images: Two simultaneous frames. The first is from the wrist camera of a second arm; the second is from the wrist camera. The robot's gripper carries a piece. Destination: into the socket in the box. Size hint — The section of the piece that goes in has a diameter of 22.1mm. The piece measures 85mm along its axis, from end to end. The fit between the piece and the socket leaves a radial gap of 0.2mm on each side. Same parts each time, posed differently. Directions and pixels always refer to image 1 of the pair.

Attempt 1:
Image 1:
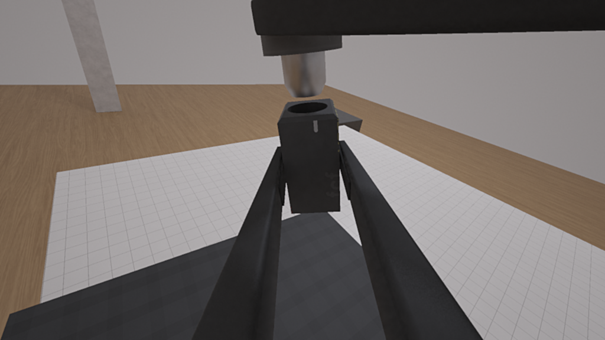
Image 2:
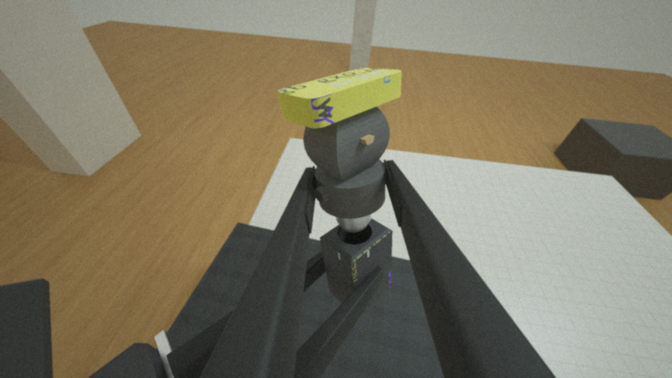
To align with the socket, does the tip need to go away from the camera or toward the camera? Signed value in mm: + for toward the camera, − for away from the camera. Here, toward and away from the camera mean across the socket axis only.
0.0
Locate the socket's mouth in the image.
(307, 107)
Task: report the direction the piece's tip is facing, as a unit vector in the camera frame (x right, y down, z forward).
[0.10, 0.87, 0.48]

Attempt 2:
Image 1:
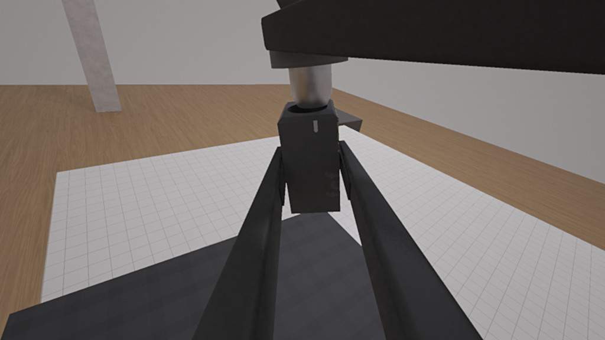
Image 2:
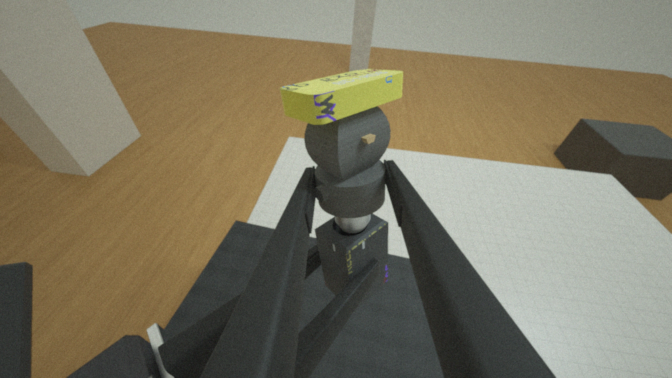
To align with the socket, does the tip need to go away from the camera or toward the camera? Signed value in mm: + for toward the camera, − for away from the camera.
-0.2
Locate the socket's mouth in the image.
(307, 107)
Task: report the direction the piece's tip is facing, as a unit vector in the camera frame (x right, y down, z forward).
[0.10, 0.88, 0.46]

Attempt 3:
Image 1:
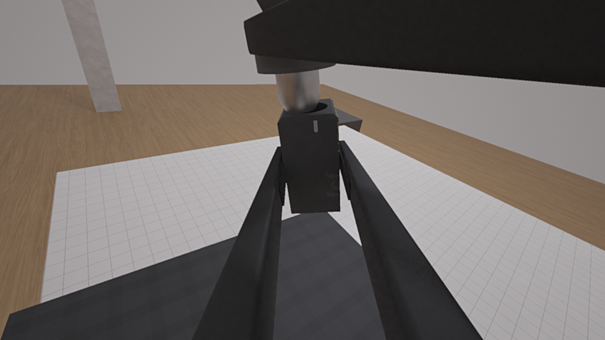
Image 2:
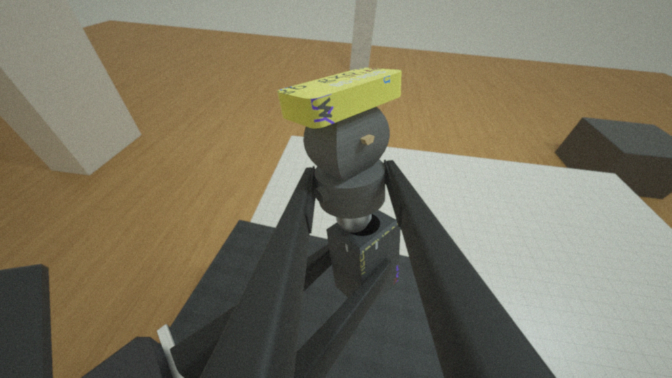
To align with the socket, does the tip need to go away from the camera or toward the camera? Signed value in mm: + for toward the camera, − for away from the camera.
-3.6
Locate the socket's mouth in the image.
(307, 107)
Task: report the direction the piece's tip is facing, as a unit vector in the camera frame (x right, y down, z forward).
[0.10, 0.87, 0.48]
